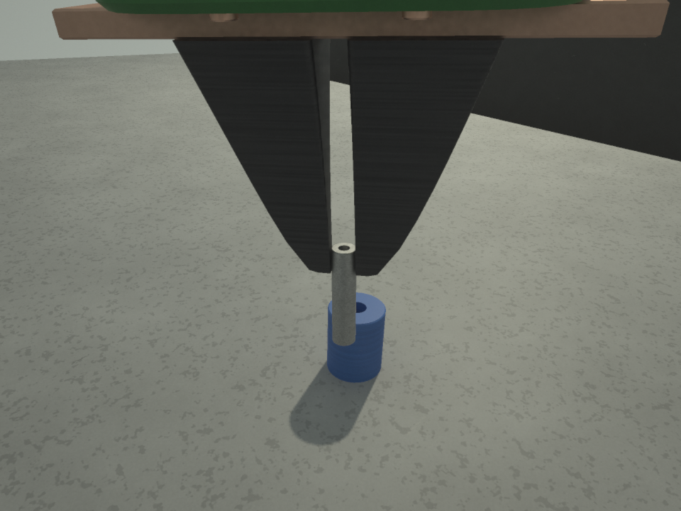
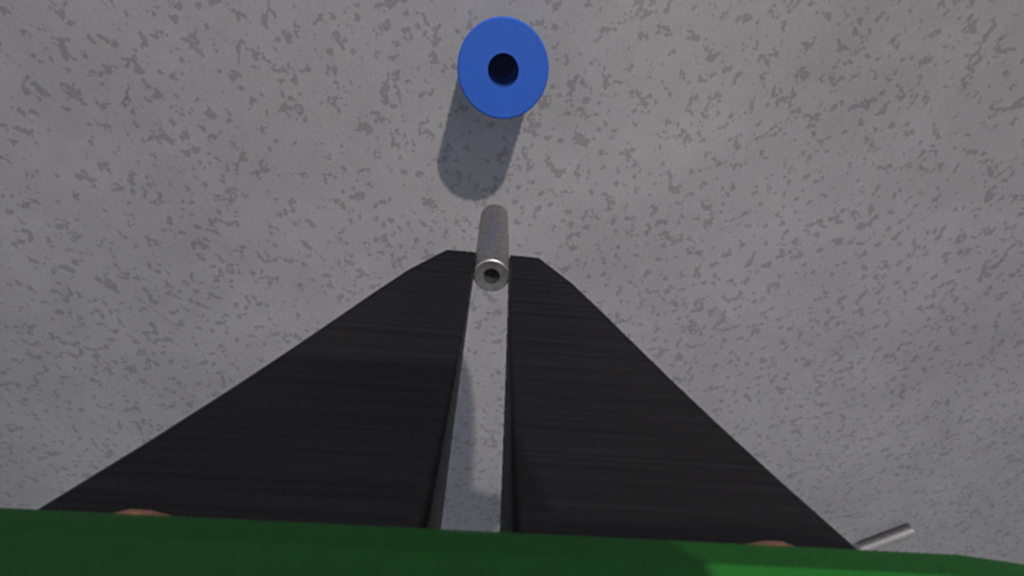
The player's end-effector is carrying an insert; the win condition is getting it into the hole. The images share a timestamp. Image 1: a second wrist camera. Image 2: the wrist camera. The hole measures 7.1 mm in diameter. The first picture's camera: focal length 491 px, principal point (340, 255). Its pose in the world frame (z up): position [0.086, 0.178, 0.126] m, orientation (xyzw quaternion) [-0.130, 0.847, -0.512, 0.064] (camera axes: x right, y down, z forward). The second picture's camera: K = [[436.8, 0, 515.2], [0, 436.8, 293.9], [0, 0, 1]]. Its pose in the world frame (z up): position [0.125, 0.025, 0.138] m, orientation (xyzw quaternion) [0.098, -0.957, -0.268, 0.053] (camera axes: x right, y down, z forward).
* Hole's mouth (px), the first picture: (356, 307)
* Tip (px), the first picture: (343, 338)
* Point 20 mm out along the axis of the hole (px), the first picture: (359, 258)
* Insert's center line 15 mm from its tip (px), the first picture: (344, 295)
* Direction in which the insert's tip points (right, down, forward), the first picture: [0.00, 0.89, 0.46]
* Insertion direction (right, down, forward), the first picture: [-0.03, 0.88, 0.47]
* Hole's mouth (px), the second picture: (503, 70)
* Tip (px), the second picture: (494, 217)
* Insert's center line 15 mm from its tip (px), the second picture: (493, 243)
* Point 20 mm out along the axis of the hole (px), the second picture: (505, 79)
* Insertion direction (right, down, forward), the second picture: [-0.05, -0.52, 0.85]
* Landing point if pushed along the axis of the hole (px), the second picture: (494, 203)
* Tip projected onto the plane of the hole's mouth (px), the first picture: (342, 364)
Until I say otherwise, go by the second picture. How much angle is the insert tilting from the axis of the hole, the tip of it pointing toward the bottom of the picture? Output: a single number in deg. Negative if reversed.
0
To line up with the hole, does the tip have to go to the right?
Yes
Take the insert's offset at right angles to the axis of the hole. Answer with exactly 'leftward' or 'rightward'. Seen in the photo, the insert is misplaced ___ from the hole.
leftward
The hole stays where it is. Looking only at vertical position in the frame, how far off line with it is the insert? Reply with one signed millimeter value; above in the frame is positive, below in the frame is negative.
-31.7 mm
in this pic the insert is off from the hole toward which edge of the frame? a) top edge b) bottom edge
b
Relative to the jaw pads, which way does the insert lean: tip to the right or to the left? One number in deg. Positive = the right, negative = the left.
-1
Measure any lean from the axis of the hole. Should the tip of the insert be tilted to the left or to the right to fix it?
The tip should be tilted to the left.
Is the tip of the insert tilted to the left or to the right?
The tip is tilted to the right.
